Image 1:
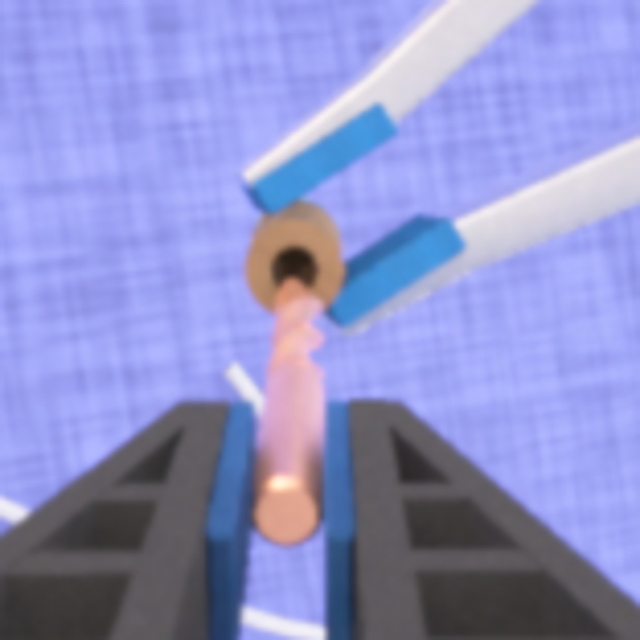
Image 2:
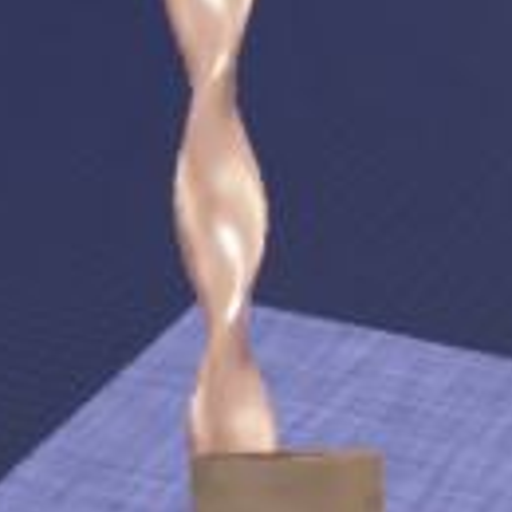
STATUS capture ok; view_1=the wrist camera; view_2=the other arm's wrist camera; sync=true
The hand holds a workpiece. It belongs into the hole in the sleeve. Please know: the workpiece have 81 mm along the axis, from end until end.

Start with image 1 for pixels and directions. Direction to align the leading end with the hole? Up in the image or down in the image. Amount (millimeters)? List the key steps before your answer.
Leading end at [299, 299], hole at [293, 270]
Gap along the axis ≈ 0.2 mm
Pushed straight in, it lands at [300, 298]
Its miss has a component of 28.3 px down in the image
Scale that way ≈ 7.21 px/mm
Offset = 28.3 / 7.21 = 3.9 mm
=> Up, 3.9 mm
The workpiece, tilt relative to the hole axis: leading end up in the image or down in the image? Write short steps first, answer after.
Leading end at [299, 299]
50 mm back along its center line: [293, 407]
If it were straight, that would be at [293, 392]
The difference has a component of 14.6 px down in the image
At about 9.23 px/mm, that's 14.6 / 9.23 = 1.6 mm
Its back end leans asin(1.6 / 50) = 2° that way, so its leading end points up in the image
=> Up
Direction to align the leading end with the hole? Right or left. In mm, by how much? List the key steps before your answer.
Leading end at [299, 299], hole at [293, 270]
Gap along the axis ≈ 0.2 mm
Pushed straight in, it lands at [300, 298]
Its miss has a component of 6.0 px right
Scale that way ≈ 7.3 px/mm
Offset = 6.0 / 7.3 = 0.8 mm
=> Left, 0.8 mm
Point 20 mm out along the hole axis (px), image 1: [291, 299]
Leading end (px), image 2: [233, 451]
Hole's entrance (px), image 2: [286, 454]
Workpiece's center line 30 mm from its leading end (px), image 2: [208, 6]
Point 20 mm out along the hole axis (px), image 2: [279, 158]
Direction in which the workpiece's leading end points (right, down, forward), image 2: [0.05, 0.98, 0.19]
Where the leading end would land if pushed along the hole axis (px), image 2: [233, 454]
